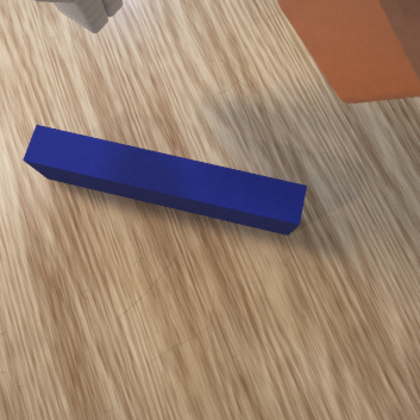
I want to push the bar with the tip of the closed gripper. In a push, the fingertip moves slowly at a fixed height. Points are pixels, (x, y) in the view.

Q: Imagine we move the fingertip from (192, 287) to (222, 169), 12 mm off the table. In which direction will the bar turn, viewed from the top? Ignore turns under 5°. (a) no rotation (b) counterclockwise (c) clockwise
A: b
